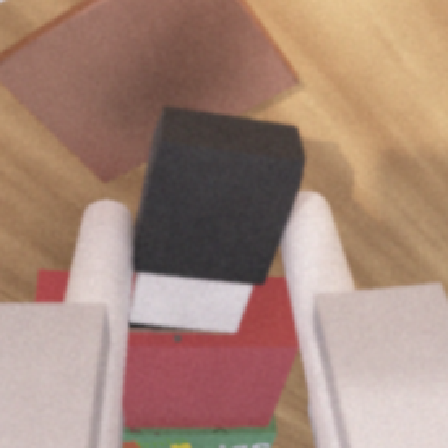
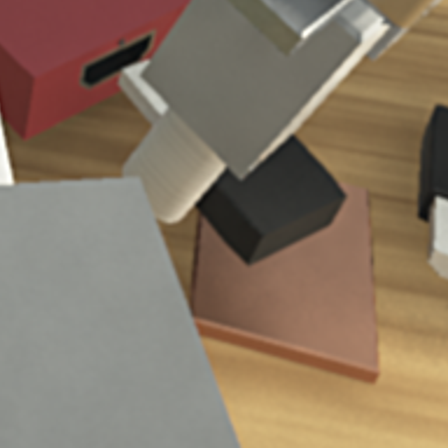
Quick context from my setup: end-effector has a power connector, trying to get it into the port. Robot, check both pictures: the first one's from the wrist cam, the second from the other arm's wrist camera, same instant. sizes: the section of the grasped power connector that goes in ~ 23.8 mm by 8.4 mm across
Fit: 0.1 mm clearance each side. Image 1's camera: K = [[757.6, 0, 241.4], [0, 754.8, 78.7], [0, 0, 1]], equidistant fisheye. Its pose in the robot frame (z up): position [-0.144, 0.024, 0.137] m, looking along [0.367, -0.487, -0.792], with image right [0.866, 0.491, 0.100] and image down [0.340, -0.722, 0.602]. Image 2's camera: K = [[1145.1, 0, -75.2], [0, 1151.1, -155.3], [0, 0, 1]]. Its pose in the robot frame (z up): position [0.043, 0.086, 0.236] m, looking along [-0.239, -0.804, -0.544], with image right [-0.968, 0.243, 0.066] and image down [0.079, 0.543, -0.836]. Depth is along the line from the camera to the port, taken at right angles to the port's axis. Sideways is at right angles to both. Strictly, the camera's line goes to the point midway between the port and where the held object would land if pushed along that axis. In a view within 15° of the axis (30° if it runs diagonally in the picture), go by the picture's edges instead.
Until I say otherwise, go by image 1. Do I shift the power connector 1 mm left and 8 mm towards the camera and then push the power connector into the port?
No. That move goes the wrong way. Tilt the power connector's back end 4.6° left and 6.1° towards the camera, pivoting on its leading end. Shift the power connector 1 mm left and 8 mm away from the camera. Then push it straight in.
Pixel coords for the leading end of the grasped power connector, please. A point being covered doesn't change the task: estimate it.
x=182, y=314
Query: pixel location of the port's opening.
x=176, y=315
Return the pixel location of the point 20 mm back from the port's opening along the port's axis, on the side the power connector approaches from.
x=183, y=264
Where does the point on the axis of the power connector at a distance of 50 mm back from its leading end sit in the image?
x=232, y=139
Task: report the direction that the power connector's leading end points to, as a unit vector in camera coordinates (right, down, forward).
[-0.23, 0.84, 0.49]
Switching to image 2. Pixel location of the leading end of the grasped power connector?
x=155, y=66
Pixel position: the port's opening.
x=116, y=61
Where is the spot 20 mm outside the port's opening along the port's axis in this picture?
x=171, y=110
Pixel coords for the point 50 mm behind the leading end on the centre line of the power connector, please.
x=293, y=225
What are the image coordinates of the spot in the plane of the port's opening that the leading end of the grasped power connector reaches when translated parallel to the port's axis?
x=121, y=38
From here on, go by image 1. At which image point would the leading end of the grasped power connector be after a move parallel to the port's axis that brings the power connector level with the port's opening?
x=178, y=343
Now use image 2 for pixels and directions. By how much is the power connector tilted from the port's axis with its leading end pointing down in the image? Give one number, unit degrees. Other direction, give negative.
-7.6
